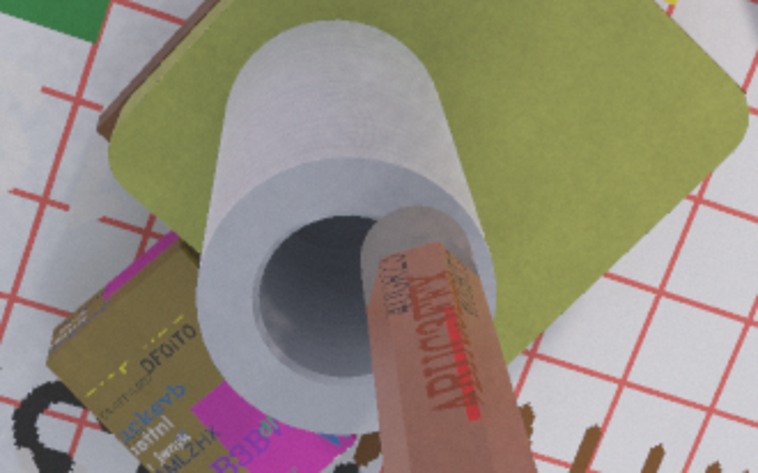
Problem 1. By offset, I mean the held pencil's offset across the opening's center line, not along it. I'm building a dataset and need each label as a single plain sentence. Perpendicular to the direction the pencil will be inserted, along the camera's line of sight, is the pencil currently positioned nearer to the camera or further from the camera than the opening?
It is positioned nearer to the camera.
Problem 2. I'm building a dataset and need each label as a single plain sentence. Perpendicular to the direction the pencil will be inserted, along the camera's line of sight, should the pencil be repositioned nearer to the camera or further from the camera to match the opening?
It should be repositioned further from the camera.
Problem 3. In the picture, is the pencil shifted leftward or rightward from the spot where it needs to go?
It's shifted rightward.
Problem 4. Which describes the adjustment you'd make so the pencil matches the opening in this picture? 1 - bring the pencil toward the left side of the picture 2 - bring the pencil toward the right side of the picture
1
